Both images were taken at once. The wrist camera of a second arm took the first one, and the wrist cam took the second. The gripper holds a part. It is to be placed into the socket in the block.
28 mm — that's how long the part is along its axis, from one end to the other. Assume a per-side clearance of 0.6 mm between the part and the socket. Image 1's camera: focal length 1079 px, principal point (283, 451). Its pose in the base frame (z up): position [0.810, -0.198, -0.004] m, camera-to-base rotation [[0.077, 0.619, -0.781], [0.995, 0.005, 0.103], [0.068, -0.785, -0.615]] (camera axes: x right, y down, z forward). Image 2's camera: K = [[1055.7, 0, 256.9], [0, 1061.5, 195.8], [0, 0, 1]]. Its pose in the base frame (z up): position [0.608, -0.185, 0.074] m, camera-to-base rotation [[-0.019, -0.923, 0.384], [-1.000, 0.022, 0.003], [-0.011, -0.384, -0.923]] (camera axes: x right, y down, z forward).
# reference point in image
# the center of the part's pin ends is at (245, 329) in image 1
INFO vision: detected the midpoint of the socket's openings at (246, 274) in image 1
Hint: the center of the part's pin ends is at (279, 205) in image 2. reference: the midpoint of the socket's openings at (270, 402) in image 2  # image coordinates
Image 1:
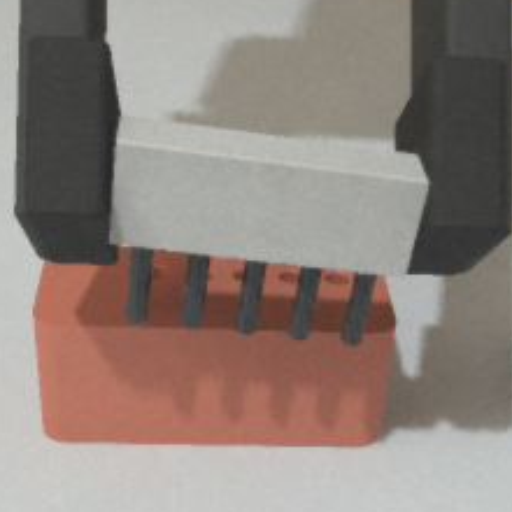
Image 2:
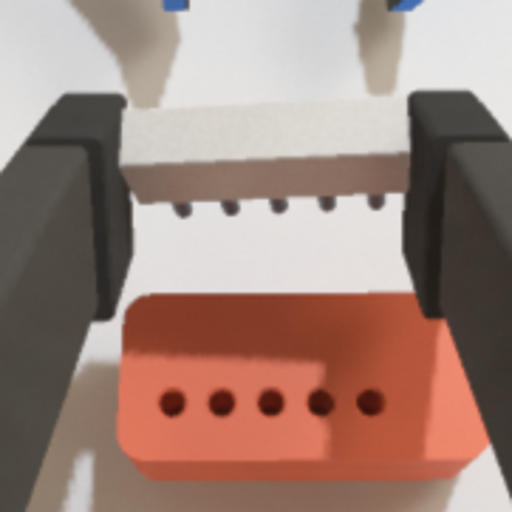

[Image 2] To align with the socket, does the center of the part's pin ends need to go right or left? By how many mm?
0.9 mm left
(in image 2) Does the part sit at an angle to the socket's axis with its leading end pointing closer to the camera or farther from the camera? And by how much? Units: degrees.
0 deg
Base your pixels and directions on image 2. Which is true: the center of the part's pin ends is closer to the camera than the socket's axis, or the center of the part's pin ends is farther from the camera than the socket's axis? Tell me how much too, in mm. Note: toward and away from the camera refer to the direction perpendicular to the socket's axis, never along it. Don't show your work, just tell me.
30.9 mm farther
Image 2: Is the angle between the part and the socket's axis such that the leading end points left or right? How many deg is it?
5 deg right
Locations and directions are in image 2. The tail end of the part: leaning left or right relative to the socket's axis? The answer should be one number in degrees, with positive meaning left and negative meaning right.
5
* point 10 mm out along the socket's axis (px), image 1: (249, 222)
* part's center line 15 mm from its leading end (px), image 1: (259, 237)
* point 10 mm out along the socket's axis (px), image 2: (270, 389)
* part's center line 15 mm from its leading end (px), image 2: (270, 168)
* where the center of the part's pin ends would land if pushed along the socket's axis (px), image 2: (278, 223)
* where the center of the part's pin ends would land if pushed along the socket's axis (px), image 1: (242, 373)
